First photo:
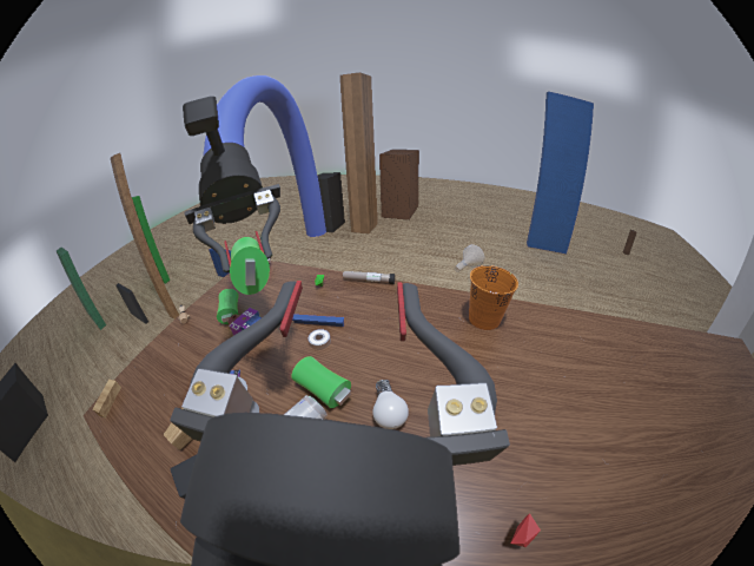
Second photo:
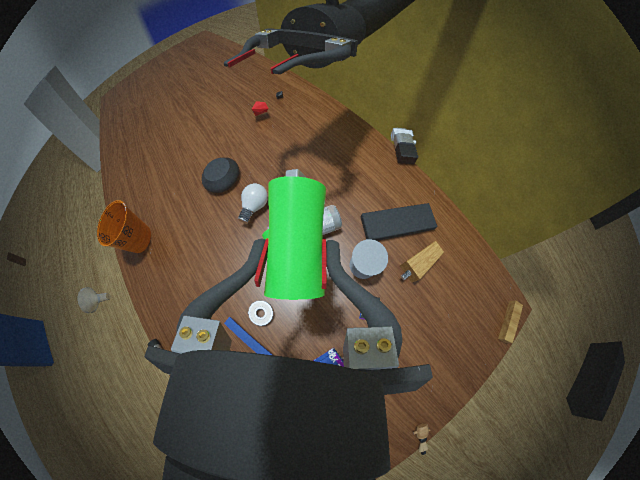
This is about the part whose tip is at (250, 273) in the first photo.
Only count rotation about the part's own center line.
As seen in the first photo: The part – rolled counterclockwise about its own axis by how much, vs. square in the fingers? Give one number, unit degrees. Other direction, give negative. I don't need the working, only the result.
-17
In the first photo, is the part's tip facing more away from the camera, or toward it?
Toward
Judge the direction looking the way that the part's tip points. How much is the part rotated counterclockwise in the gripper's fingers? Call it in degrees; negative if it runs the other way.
17
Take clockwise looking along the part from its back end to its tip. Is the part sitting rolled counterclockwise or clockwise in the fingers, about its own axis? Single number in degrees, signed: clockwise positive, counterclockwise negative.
-17
